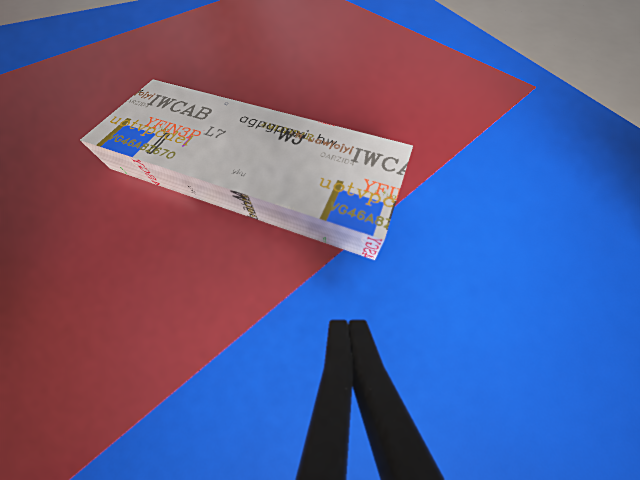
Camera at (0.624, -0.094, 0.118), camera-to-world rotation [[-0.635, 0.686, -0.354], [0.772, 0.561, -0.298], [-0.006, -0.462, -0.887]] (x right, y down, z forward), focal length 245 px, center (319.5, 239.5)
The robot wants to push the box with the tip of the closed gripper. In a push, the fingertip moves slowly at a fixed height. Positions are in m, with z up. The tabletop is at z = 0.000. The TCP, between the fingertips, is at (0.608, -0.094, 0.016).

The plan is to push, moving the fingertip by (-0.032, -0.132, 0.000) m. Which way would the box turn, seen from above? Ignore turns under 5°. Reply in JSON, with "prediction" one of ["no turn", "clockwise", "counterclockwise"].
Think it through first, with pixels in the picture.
The push goes from (347, 333) to (201, 139).
In the picture, it goes mostly up.
The center of mass is at (249, 158). Projected to the push's height, it's at (247, 151).
The push's line passes left of the center of mass.
Pushing up, left of the center of mass, turns it clockwise.
Answer: {"prediction": "clockwise"}

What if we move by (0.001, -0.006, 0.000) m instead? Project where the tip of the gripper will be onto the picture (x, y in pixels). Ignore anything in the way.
(334, 326)

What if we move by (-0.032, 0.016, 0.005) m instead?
(429, 292)

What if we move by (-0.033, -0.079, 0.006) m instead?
(263, 174)

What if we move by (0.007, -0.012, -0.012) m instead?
(313, 330)

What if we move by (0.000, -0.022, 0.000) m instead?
(304, 297)
